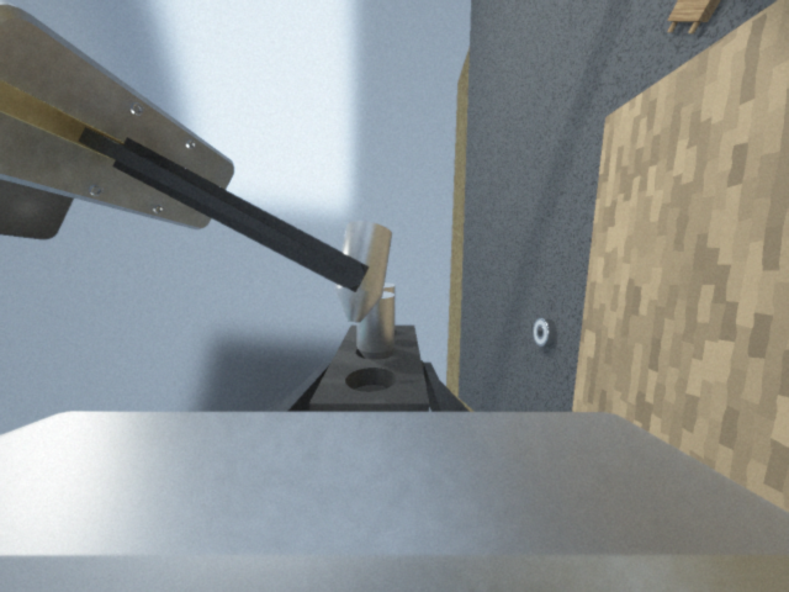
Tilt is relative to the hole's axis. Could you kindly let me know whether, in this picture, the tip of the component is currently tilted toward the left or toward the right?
The tip is tilted toward the left.
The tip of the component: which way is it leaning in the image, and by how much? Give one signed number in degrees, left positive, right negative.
11°
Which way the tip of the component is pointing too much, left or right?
It points too much to the left.
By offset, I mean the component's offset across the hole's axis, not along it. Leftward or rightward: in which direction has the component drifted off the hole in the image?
Leftward
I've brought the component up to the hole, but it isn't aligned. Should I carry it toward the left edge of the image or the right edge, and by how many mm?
The right edge, 7.9 mm
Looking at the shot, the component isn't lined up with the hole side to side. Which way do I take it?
Right
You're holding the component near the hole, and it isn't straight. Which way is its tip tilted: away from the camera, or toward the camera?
toward
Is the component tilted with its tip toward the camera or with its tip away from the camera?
It's tilted 19° with its tip toward the camera.
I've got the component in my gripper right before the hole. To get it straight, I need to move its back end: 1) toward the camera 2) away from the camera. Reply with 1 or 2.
1
